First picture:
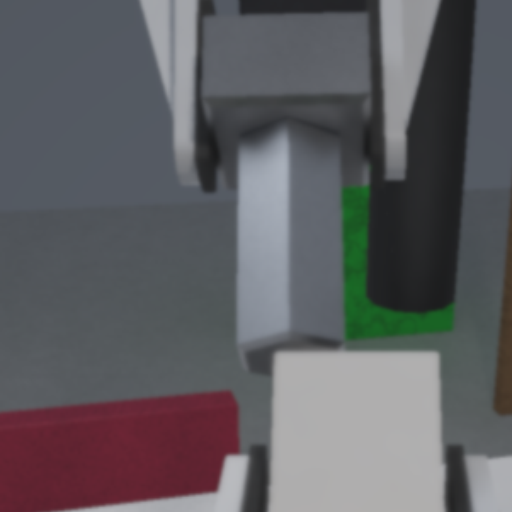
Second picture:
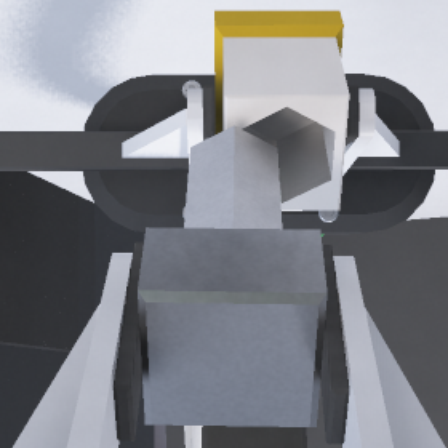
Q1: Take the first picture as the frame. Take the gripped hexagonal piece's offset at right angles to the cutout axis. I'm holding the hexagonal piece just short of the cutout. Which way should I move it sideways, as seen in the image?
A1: Right.
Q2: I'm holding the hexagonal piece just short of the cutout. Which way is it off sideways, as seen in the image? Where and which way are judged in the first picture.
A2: Left.
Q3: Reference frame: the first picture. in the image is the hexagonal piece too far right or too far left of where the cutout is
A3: too far left
